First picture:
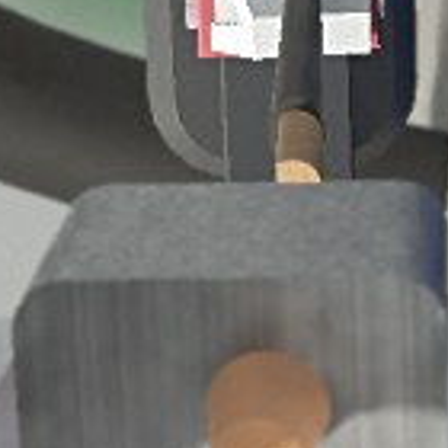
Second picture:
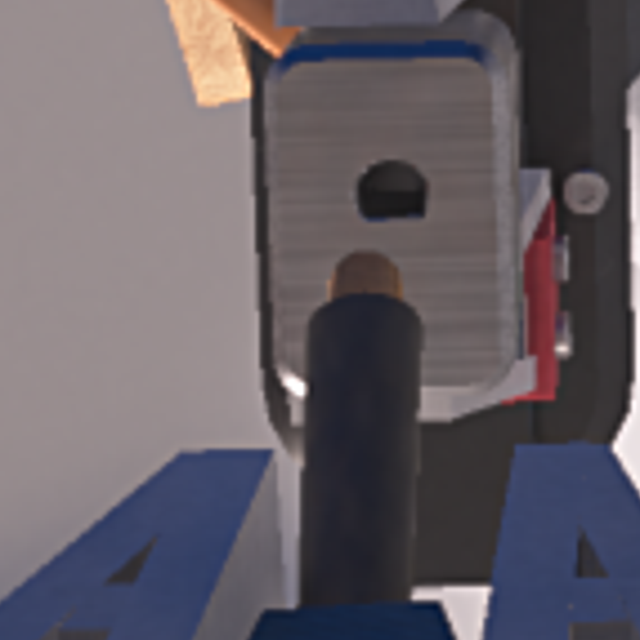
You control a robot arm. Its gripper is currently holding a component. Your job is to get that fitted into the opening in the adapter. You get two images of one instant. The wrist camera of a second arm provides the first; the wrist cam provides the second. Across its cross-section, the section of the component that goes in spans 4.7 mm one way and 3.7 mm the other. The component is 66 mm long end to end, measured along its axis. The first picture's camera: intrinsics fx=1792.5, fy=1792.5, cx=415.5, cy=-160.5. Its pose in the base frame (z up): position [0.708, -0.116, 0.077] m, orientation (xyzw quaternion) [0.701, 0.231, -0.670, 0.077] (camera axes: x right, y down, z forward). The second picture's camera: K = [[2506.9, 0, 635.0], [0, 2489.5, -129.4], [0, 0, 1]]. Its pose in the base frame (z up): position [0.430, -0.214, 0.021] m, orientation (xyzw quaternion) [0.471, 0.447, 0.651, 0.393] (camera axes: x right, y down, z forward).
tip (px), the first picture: (293, 185)
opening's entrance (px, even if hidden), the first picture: (290, 292)
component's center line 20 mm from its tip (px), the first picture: (298, 83)
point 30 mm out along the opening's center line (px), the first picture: (321, 137)
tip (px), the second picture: (365, 283)
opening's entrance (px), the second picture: (391, 195)
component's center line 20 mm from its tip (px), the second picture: (362, 390)
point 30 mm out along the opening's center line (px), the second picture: (348, 303)
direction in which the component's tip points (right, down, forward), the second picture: [-0.10, -0.15, 0.98]
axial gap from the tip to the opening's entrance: 19.4 mm
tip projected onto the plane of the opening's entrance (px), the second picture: (391, 216)
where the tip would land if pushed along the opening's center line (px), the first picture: (269, 292)

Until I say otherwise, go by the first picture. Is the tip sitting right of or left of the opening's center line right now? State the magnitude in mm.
1.5 mm left

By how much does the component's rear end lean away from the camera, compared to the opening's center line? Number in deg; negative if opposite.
-4

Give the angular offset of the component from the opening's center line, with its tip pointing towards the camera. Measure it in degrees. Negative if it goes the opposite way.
-4

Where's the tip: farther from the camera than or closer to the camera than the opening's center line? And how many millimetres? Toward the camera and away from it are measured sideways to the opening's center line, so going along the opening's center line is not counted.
0.4 mm farther

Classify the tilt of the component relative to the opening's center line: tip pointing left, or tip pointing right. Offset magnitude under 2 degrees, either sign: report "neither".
right

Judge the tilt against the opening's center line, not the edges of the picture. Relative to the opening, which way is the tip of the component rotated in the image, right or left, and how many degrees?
Right, 4 degrees

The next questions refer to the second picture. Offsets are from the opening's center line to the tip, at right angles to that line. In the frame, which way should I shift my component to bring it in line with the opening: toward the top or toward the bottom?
top

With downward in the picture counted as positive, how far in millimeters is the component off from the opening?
+1.5 mm
